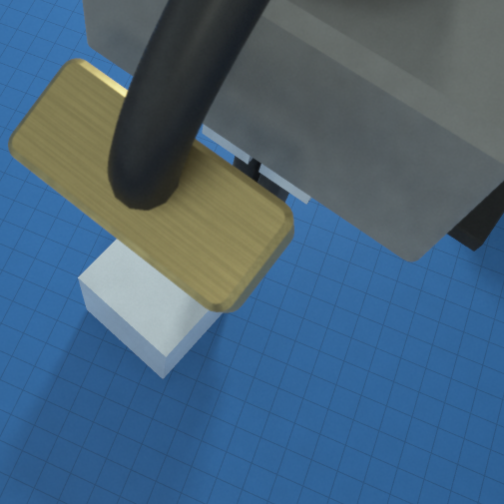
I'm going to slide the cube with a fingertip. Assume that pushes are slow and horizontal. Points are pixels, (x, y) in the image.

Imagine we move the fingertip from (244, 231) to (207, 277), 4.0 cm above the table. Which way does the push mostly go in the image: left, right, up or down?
down

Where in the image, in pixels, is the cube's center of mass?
(160, 291)

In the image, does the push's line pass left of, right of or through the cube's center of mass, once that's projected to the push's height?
Right of it

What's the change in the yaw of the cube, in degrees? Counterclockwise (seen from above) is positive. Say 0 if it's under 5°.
-16
